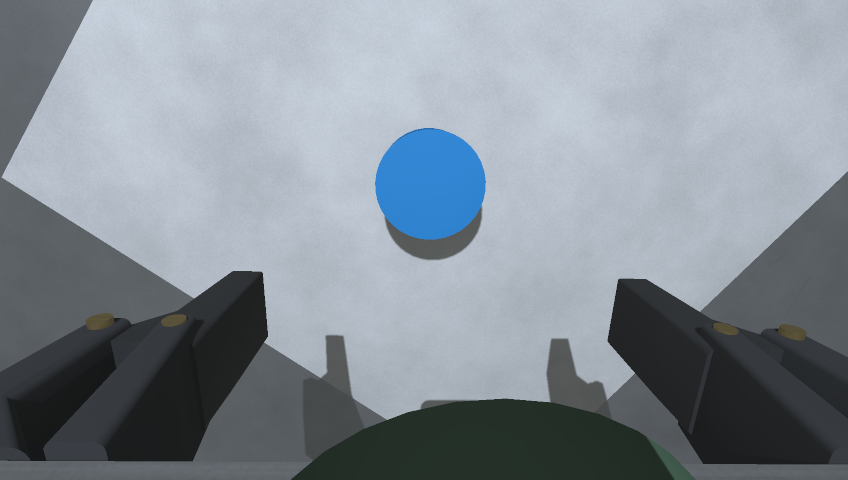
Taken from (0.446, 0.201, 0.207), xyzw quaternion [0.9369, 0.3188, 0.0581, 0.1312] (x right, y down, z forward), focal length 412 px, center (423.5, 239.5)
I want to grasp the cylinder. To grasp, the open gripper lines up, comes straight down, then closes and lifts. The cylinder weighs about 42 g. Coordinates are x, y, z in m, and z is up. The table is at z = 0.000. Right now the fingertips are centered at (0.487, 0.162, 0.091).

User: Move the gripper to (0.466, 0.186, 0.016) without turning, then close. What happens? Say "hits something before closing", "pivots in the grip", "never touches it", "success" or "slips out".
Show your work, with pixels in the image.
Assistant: Open fingertips: (309, 169) and (542, 175)
Their height above the table: 0.016 m
Way in: clear.
The fingers overlap it by 0.008 m from their tips.
Width at the pads: 0.048 m
Once gripped, the pads press on it head-on.
Weight: about 42 g
Center of mass: (429, 182), 0.005 m horizontally from the middle of where it's gripped
The pads can hold that.
Answer: success
